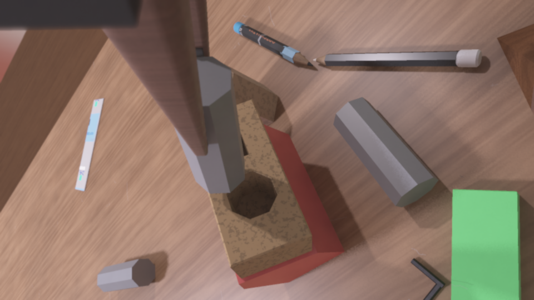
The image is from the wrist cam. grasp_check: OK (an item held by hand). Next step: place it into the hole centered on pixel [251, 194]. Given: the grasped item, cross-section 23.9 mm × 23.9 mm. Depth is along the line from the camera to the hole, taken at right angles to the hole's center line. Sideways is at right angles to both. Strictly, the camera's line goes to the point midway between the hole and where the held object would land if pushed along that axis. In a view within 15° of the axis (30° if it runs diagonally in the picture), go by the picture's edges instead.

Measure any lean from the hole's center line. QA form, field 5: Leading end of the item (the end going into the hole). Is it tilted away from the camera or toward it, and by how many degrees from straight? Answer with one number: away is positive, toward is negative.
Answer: -2.1°
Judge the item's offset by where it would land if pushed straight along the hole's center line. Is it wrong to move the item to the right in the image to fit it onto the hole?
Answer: No
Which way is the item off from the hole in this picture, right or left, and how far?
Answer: Left, 9.5 mm
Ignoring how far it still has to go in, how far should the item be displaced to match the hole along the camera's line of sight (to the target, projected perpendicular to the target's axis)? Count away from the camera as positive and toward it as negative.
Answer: -13.2 mm
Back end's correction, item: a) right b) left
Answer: b
